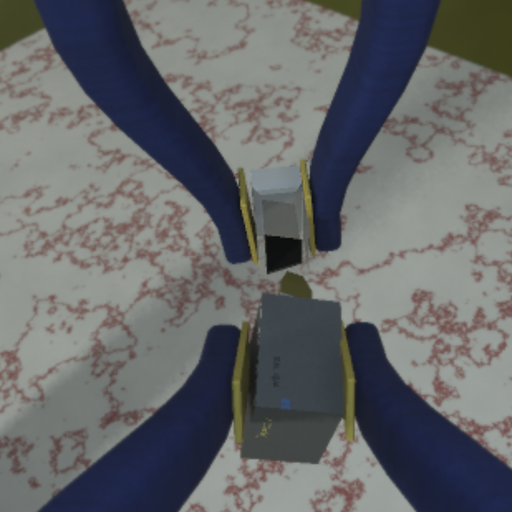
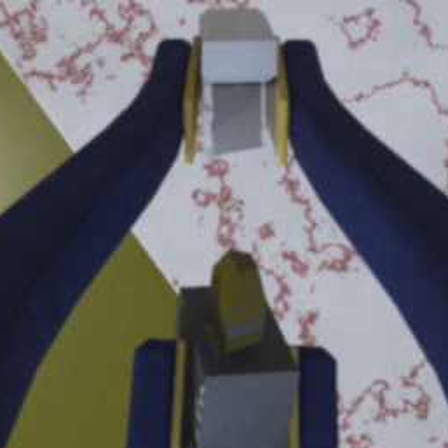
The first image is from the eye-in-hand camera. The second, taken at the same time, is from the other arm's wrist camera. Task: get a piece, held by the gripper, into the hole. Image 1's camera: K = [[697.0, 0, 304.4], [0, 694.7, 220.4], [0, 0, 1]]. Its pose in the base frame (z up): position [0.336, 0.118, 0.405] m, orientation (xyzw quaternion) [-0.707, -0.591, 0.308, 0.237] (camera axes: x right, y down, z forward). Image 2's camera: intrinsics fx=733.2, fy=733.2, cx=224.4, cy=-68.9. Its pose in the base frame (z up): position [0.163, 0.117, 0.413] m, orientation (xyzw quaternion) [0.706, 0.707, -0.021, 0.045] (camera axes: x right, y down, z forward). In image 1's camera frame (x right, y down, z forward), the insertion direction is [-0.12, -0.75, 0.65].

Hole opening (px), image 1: [283, 253]
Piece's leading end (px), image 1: [292, 281]
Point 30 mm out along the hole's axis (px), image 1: [297, 351]
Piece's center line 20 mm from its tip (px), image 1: [291, 356]
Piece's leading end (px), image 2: [244, 260]
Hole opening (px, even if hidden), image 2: [236, 136]
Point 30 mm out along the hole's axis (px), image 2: [237, 279]
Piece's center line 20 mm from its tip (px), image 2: [230, 360]
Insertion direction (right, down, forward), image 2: [-0.01, -0.99, -0.12]
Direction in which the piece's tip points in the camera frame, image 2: [0.12, -0.99, -0.12]
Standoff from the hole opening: 18.5 mm
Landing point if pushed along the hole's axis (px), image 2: [243, 164]
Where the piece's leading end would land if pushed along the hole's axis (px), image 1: [284, 222]

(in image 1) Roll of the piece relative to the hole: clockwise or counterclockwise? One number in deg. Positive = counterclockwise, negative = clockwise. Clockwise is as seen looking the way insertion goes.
-11

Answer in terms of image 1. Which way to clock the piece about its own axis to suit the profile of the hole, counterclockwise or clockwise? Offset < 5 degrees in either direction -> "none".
Counterclockwise

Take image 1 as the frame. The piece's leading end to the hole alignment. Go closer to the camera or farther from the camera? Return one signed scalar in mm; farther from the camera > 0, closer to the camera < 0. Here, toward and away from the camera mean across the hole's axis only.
12.5

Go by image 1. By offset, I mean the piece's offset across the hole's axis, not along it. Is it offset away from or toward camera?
Toward
